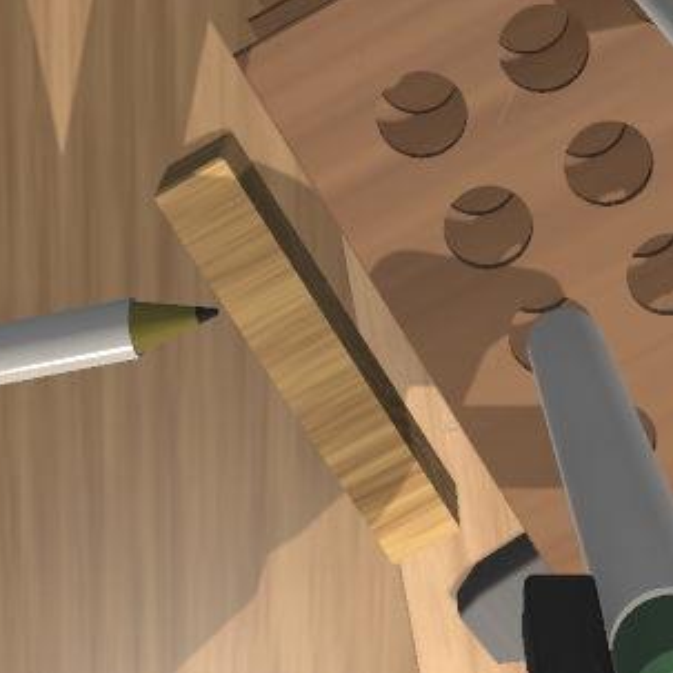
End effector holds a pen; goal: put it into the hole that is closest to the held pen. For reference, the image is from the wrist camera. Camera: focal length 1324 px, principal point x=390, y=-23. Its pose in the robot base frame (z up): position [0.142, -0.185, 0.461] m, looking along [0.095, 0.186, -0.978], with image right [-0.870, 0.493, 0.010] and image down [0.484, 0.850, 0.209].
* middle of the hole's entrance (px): x=552, y=336
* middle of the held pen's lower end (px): x=552, y=308
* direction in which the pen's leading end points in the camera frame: [0.00, -0.09, 1.00]
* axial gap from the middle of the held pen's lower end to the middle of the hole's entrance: 1.0 mm
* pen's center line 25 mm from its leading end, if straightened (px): x=577, y=395
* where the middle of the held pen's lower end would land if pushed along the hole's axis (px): x=551, y=305

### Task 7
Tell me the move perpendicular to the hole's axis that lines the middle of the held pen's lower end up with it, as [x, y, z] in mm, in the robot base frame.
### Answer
[2.3, 4.4, 0.0]

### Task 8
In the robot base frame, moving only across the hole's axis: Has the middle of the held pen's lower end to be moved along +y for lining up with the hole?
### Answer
yes

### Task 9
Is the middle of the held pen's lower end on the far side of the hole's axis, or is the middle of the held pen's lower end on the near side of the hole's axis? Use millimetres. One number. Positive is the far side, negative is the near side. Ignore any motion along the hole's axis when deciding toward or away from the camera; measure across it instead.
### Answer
-4.9

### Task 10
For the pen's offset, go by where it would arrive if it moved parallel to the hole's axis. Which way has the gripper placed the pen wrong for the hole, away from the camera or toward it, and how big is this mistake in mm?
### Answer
Toward the camera, 4.9 mm.

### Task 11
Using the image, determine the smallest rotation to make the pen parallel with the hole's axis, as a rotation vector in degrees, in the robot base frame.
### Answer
[-6, 3, 0]

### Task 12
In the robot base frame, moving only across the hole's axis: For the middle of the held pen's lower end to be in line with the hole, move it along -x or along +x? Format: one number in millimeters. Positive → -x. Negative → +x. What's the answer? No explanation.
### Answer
-2.3

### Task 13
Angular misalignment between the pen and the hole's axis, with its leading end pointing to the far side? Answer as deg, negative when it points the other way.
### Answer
7

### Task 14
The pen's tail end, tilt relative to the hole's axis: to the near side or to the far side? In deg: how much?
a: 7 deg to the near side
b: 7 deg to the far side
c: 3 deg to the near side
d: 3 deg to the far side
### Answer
a
